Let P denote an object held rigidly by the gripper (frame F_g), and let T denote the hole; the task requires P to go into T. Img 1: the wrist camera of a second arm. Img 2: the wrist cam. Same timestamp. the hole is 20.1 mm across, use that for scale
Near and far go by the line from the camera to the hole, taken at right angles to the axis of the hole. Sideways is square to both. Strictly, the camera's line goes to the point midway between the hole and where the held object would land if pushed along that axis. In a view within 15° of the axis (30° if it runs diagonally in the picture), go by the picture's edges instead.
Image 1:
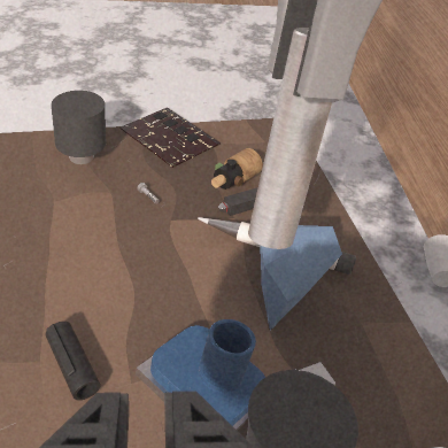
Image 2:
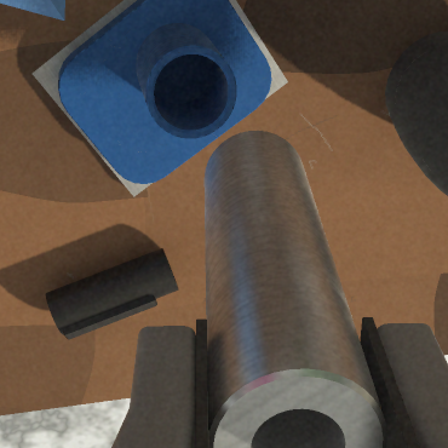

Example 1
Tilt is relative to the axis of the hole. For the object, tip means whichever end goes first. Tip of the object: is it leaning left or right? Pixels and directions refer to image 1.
Right.

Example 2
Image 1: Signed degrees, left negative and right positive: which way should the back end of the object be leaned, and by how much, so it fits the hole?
+4°

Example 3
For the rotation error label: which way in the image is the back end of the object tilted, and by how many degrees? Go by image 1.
Left, 4°

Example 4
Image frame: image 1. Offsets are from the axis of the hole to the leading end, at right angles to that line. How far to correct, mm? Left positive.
2 mm

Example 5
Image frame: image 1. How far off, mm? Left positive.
-2 mm

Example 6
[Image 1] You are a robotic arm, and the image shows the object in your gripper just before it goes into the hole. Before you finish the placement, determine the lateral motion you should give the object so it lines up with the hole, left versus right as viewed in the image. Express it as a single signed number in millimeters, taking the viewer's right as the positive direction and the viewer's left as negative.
-2 mm

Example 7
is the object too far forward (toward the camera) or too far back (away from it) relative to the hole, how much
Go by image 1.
too far forward, 2 mm

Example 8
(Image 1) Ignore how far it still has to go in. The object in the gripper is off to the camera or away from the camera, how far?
To the camera, 2 mm.

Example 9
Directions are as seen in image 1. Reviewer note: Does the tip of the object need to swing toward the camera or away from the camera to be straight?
The tip needs to swing 8° away from the camera.

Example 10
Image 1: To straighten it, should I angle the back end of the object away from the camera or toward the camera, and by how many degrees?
Toward the camera, 8 degrees
